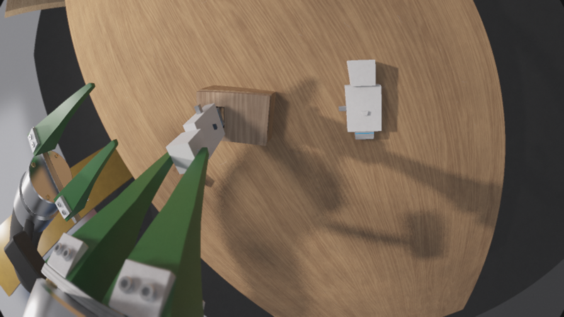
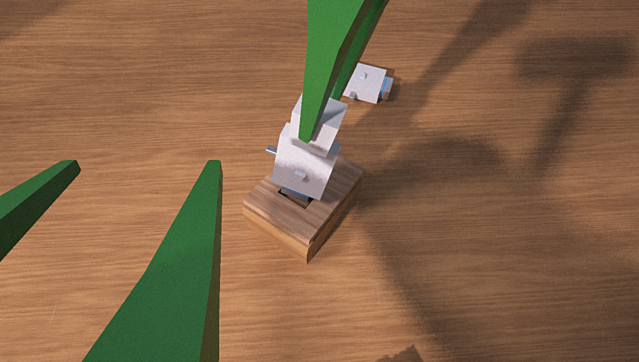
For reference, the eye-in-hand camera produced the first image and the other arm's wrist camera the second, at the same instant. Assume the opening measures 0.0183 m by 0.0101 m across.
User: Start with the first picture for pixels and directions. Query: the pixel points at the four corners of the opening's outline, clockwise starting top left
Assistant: x=212, y=106, x=223, y=107, x=223, y=127, x=213, y=126

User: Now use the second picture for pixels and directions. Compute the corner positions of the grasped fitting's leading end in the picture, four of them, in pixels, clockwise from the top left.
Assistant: x=285, y=182, x=309, y=192, x=306, y=201, x=281, y=192

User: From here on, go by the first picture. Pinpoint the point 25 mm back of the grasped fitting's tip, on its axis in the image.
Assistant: x=207, y=129

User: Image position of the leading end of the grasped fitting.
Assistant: x=218, y=116

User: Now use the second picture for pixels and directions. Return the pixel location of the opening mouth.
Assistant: x=296, y=194

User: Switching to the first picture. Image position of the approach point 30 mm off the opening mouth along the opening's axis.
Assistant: x=204, y=129

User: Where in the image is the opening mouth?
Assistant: x=218, y=117

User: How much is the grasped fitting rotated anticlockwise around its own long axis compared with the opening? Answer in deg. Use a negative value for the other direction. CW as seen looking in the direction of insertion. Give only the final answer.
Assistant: +16

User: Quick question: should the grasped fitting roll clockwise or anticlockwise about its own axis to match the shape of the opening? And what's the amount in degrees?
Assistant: 16° clockwise

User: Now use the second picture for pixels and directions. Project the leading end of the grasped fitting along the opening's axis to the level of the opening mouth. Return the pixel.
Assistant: x=295, y=193

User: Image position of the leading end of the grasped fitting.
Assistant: x=295, y=192

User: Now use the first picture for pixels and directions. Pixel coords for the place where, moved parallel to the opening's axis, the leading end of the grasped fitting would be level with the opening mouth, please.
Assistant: x=218, y=116

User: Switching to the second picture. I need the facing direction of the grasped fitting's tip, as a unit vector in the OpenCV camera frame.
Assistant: [-0.22, 0.58, 0.78]

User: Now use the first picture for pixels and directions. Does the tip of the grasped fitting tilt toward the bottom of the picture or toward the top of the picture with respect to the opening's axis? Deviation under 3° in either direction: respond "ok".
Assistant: Up

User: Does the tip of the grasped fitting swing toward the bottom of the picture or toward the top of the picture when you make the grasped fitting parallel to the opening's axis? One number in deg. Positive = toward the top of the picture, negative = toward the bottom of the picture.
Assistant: -6

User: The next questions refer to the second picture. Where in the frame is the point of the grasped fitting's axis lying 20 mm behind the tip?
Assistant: x=302, y=171

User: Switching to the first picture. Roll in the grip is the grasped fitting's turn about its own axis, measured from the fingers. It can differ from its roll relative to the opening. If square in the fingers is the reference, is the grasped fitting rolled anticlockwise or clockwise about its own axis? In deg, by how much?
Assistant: 11° anticlockwise

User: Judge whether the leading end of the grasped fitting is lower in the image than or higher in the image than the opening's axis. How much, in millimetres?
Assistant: 0.9 mm higher

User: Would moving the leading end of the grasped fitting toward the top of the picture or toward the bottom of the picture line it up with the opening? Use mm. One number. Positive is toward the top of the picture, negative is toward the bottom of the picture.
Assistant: -0.9
